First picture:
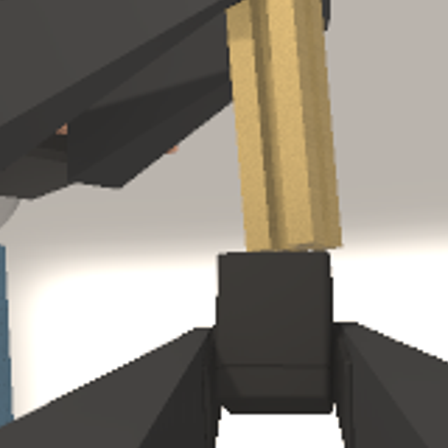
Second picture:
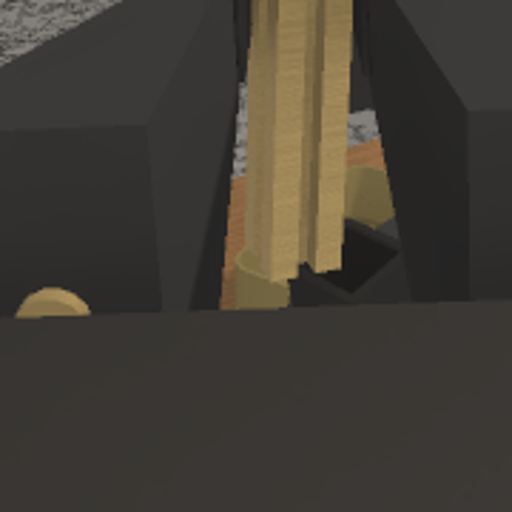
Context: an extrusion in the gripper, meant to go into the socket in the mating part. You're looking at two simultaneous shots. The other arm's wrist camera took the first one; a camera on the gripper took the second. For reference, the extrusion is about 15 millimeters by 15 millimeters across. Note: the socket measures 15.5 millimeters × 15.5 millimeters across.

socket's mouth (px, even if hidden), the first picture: x=277, y=268
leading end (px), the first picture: x=295, y=249
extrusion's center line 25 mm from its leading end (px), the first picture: x=284, y=130
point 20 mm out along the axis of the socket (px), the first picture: x=278, y=171
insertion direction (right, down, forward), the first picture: [-0.02, 0.97, -0.23]
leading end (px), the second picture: x=291, y=254
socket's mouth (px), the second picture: x=348, y=256
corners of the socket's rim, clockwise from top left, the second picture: x=297, y=263, x=345, y=225, x=399, y=250, x=351, y=292
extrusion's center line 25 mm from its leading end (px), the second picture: x=295, y=142
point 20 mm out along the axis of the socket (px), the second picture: x=333, y=177
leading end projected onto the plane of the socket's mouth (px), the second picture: x=298, y=286
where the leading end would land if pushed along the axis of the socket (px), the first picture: x=295, y=287
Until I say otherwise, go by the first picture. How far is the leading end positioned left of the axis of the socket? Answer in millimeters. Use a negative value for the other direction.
-4
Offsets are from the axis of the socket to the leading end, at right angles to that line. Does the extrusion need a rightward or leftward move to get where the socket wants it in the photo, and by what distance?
Leftward, 4 mm
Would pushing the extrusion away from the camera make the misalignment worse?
Yes
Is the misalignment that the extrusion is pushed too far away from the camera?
Yes
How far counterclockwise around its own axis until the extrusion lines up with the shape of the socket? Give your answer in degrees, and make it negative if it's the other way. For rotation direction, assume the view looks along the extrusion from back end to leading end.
22
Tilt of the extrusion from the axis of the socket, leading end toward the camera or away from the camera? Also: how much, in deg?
12 deg away
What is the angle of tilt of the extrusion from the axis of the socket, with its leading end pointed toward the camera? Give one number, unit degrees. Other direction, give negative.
-12
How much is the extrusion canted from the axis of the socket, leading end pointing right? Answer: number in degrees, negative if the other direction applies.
5
